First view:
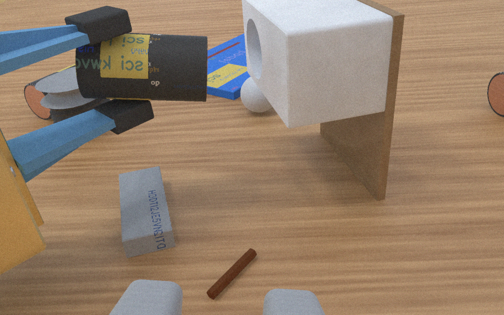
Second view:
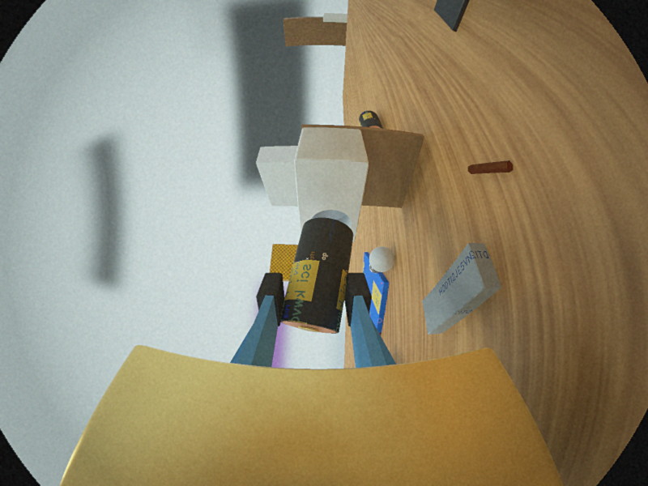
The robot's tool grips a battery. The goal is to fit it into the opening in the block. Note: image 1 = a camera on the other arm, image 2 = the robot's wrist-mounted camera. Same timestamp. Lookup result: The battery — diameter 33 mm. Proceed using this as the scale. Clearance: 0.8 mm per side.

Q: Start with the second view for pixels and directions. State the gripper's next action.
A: Swing the battery's tail end 8.2° right and 9.1° closer to the camera, pivoting on its tip. Shift the battery 2.0 mm right and 28.5 mm farther from the camera. Then push it straight in.
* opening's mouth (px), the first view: (253, 49)
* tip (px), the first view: (207, 69)
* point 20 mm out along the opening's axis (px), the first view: (220, 54)
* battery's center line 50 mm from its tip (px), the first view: (106, 65)
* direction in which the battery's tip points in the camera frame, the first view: [0.99, 0.01, 0.11]
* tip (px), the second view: (327, 232)
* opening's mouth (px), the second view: (330, 224)
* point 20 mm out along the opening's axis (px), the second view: (330, 244)
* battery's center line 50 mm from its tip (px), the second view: (312, 308)
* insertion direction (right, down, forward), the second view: [0.05, -0.80, 0.60]
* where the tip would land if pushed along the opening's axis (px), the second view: (328, 198)
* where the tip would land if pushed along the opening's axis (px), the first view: (267, 60)

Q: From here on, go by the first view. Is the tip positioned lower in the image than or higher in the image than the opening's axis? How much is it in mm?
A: lower, 6.9 mm

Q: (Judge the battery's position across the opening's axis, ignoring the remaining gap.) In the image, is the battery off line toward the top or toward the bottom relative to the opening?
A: Toward the bottom

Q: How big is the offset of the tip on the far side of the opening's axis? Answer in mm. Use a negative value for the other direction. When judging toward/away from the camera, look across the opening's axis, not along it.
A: -27.7

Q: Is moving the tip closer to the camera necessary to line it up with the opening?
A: no

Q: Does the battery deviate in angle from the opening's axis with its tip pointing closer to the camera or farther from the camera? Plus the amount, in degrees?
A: closer, 6.1°
